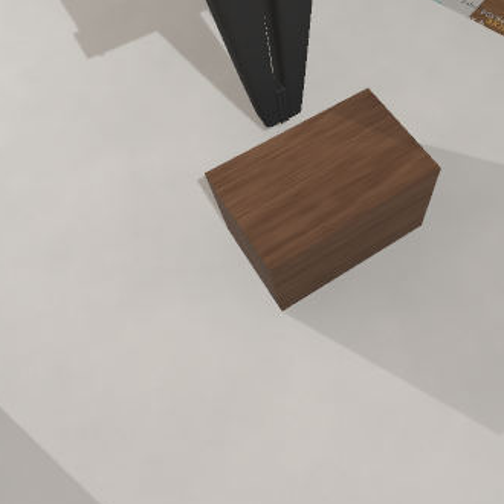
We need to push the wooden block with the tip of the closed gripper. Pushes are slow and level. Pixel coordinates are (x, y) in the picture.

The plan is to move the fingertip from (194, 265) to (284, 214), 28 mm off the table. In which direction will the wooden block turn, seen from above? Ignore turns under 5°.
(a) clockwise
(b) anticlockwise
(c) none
c
